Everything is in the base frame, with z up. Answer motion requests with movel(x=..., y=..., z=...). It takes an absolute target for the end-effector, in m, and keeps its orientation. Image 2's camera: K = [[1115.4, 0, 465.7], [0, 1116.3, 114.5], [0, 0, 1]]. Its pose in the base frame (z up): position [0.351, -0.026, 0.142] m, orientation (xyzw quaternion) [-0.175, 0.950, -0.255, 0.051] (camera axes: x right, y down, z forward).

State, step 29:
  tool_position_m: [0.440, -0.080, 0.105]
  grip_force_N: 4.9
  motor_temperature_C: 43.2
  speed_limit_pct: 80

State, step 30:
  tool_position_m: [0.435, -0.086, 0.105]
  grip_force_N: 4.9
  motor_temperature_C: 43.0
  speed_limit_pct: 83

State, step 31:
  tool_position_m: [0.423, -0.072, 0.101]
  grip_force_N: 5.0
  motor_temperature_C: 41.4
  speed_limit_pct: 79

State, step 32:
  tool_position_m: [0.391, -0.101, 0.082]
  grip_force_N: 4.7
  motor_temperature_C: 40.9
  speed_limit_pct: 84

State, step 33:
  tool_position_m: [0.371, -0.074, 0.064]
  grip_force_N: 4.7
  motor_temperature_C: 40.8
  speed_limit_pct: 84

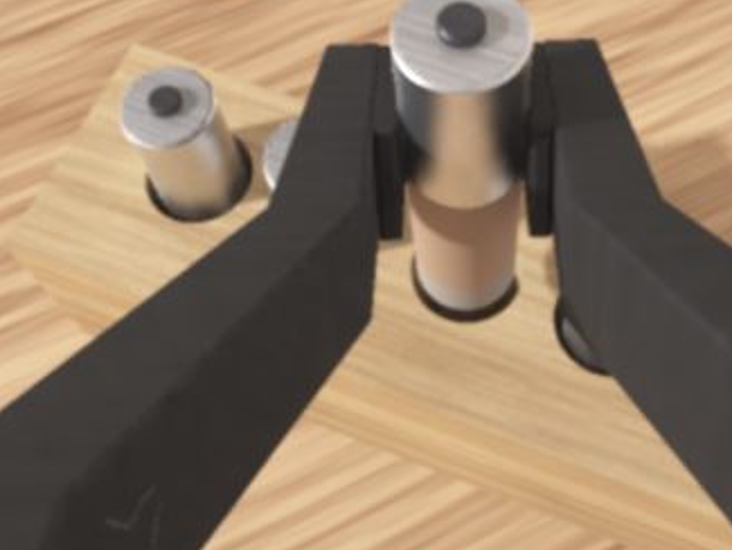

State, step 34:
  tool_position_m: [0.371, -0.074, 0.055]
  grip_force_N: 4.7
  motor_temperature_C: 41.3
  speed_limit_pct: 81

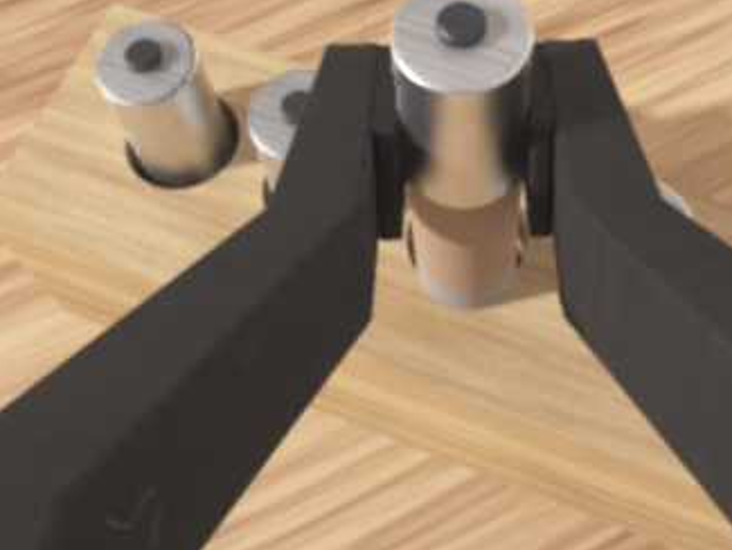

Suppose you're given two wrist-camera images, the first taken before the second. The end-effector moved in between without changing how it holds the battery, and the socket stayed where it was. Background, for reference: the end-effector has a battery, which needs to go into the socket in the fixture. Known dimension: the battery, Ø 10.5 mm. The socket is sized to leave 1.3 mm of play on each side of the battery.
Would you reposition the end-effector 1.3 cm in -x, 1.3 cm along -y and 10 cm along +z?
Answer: movel(x=0.358, y=-0.087, z=0.155)
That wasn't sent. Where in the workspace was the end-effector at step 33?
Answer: [0.371, -0.074, 0.064]
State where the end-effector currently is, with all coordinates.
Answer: [0.371, -0.074, 0.055]
